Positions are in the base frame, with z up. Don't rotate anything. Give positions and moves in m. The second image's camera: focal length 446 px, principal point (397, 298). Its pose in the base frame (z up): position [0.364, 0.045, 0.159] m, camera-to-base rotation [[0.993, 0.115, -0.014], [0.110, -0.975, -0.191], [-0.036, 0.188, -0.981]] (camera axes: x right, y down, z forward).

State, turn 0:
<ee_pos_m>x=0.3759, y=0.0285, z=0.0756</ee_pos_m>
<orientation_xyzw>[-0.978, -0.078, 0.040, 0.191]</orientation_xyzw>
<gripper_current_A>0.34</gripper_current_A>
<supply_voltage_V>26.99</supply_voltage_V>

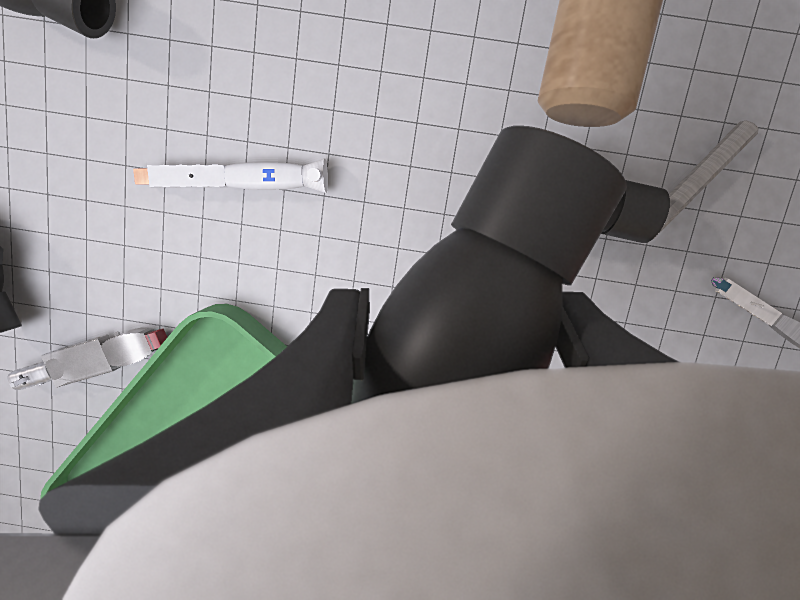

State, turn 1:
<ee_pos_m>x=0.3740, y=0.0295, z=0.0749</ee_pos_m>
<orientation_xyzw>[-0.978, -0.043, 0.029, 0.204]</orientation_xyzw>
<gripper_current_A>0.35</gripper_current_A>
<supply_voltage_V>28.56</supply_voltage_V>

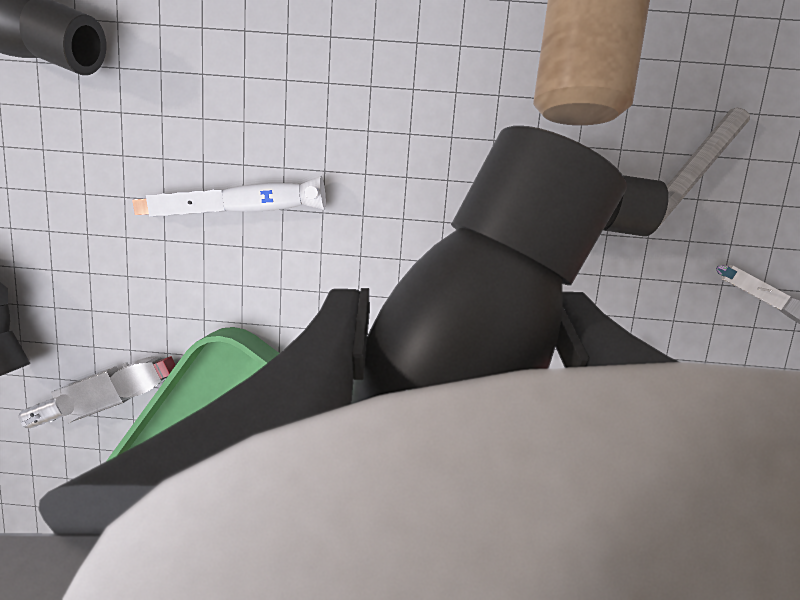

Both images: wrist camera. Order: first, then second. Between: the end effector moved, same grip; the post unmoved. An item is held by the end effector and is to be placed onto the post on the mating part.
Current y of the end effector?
0.0295 m
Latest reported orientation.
[-0.978, -0.043, 0.029, 0.204]
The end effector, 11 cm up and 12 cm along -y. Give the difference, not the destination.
x=0.0000, y=-0.1200, z=0.1100
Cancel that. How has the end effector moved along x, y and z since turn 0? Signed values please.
x=-0.0019, y=0.0010, z=-0.0007
